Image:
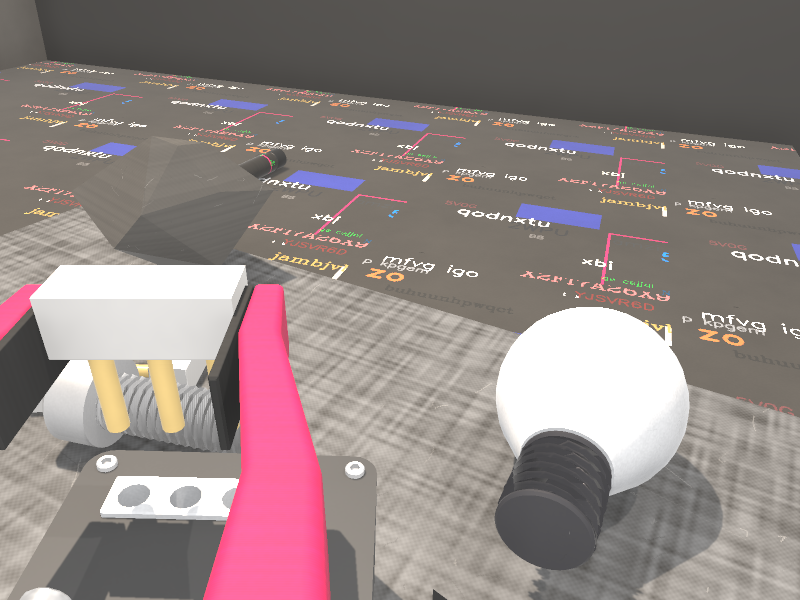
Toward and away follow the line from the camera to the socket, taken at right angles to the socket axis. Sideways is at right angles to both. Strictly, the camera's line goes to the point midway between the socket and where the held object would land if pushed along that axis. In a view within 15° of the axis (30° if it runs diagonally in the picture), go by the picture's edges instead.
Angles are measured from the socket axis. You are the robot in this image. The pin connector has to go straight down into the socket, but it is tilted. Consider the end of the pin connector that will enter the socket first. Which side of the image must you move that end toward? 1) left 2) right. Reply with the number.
1
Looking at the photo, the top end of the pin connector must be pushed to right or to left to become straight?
right
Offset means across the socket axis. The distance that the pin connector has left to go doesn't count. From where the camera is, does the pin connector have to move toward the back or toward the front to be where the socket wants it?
front
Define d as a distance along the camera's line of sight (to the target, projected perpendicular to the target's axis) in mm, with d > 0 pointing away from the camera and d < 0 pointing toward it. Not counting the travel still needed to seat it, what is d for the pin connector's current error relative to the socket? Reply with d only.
1
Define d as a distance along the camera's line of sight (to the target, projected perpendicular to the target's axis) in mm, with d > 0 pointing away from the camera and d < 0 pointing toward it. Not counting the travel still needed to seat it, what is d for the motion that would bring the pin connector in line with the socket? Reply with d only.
-1
